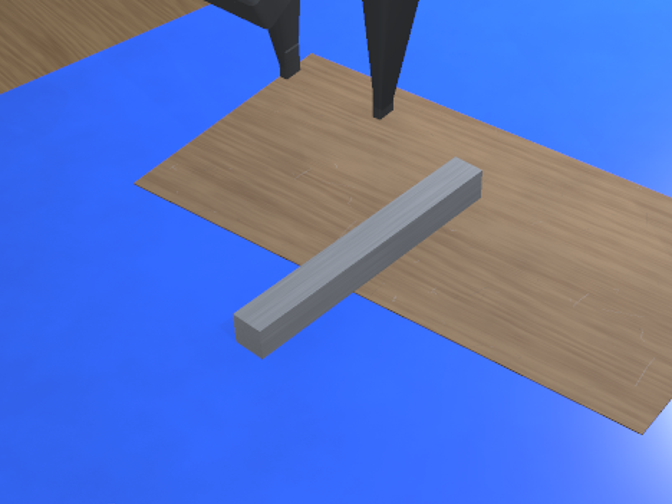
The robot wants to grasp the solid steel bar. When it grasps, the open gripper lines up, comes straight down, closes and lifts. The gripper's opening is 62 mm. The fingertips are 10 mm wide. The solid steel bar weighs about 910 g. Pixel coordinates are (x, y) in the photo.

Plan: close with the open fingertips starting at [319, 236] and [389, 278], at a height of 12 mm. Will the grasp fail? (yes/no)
no
